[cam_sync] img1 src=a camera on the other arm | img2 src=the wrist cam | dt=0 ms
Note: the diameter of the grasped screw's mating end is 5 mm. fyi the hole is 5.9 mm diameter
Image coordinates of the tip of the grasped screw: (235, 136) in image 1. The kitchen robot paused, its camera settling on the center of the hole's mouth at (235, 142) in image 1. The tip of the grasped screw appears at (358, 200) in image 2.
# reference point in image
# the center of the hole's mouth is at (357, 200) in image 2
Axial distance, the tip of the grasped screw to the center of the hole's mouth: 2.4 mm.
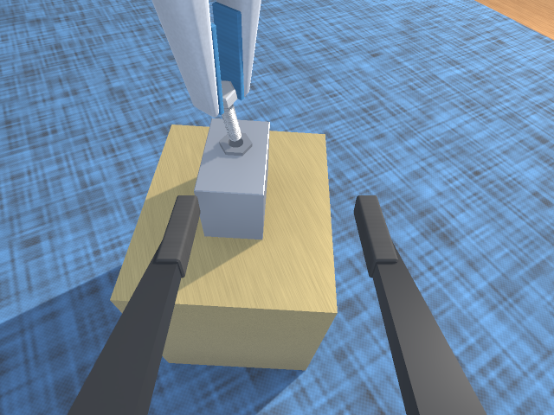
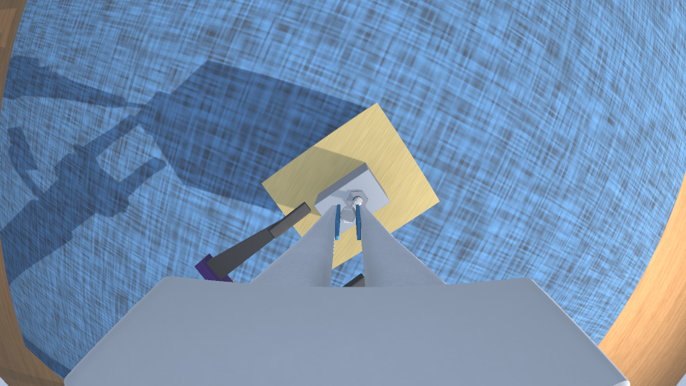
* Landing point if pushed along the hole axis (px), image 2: (358, 199)
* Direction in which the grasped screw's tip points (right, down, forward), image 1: [0.06, 0.38, 0.92]
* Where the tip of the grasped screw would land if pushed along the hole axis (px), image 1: (235, 140)
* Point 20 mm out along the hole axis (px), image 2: (358, 210)
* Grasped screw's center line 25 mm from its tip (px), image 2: (347, 216)
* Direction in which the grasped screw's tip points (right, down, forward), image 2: [0.27, -0.29, 0.92]
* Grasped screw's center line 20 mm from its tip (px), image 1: (224, 100)
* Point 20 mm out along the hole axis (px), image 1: (232, 97)
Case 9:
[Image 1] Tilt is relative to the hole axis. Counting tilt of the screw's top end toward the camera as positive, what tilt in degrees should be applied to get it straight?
-13°
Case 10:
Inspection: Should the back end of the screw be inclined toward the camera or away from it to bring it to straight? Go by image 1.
The back end should be inclined 13° away from the camera.
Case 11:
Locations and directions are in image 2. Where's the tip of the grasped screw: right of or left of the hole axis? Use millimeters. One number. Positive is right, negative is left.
+0.6
